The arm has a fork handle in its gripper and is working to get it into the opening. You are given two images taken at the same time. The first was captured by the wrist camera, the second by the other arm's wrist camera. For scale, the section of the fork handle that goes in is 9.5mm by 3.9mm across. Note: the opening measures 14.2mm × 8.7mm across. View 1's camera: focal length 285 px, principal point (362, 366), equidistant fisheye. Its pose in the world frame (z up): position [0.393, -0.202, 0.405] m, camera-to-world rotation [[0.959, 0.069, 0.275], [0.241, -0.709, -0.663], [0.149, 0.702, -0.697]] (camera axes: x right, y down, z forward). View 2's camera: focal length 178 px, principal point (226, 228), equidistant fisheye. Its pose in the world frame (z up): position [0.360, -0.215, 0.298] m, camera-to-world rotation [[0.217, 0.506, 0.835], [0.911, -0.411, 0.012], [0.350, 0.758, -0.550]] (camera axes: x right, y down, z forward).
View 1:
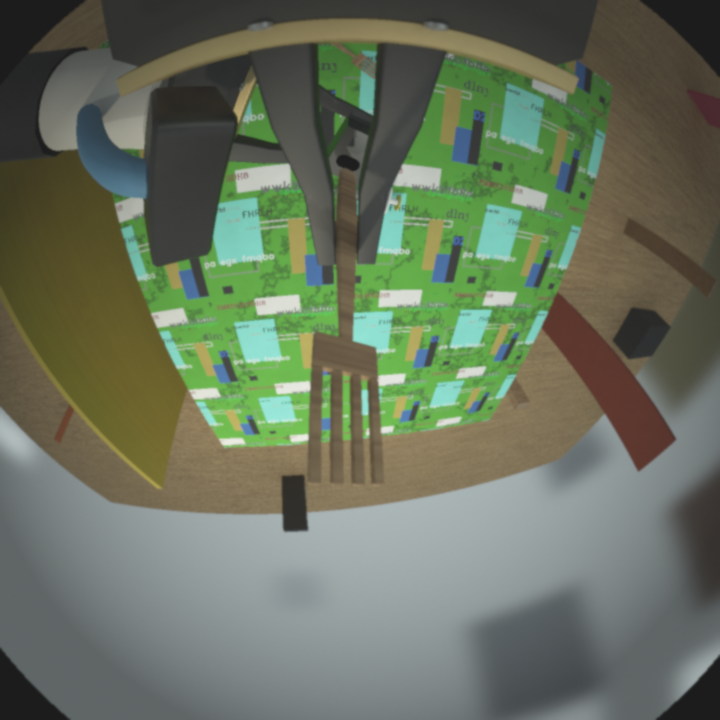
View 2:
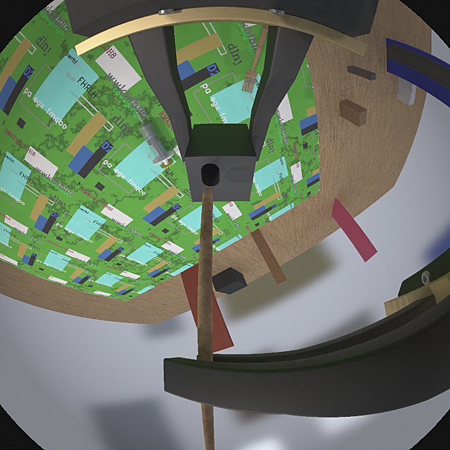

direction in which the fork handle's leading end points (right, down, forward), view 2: [-0.03, -0.83, 0.55]
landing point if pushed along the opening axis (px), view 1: (347, 163)
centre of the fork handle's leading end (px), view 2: (208, 192)

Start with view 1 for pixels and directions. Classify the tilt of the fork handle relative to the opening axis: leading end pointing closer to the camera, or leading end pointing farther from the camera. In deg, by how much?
0°

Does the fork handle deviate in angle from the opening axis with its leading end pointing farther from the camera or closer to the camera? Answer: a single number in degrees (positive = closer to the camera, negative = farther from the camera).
0
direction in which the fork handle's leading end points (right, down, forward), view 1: [-0.03, -0.89, 0.46]
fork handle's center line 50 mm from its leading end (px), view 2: (205, 317)
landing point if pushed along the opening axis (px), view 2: (209, 175)
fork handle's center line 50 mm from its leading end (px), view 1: (346, 218)
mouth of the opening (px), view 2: (210, 175)

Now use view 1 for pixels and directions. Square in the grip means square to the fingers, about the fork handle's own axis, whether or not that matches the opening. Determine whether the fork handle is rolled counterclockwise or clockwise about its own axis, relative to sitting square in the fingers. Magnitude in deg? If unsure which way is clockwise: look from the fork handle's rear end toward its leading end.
clockwise, 28°
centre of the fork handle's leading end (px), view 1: (347, 171)
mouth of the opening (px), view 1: (348, 163)
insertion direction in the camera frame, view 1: [-0.03, -0.89, 0.45]
